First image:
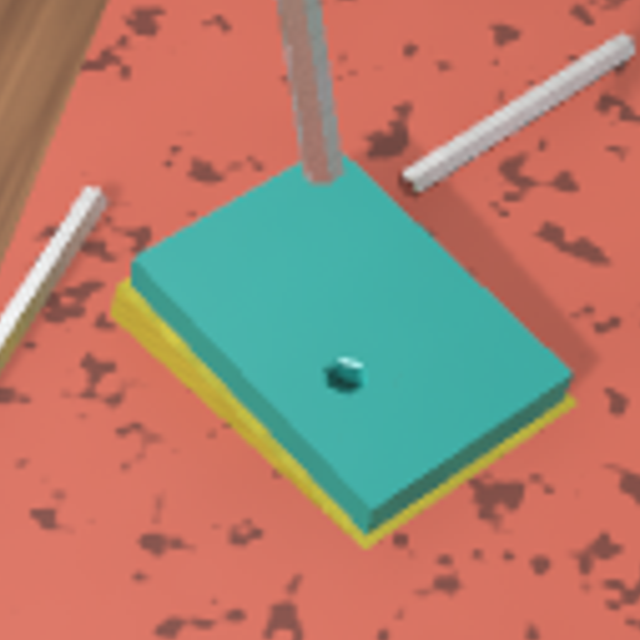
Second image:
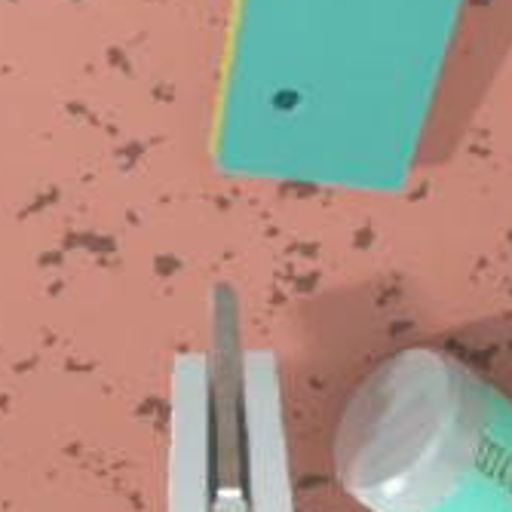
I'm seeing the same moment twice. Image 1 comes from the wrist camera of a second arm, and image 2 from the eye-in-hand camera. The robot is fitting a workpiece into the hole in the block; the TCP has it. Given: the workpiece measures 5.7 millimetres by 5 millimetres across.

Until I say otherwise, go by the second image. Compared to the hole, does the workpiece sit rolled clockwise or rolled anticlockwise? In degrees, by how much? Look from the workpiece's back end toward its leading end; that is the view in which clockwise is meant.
Unclear from this view: probably between 1.0° clockwise and 34.0° anticlockwise. A closer look or another angle would help.

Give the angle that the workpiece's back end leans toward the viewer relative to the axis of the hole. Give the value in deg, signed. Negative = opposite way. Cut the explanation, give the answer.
18.4

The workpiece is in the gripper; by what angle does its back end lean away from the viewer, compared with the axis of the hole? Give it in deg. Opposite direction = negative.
-18.4

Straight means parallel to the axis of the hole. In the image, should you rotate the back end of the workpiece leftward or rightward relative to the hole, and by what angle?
Leftward, 2.4°

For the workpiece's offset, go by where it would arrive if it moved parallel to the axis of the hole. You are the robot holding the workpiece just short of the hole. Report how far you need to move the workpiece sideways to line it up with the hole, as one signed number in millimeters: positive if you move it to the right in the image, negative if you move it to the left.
+13.9 mm

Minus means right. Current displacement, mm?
13.9 mm
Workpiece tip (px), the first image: (324, 175)
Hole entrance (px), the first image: (345, 375)
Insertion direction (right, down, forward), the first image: [-0.10, 0.52, 0.85]
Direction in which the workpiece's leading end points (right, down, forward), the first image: [0.12, 0.71, 0.70]
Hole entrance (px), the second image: (287, 101)
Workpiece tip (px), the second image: (221, 293)
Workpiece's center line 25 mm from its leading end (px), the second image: (224, 364)
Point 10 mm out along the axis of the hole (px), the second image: (288, 128)
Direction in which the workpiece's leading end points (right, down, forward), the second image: [0.01, -0.33, 0.94]
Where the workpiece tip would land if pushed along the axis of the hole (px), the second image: (226, 101)
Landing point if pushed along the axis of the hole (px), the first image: (288, 425)
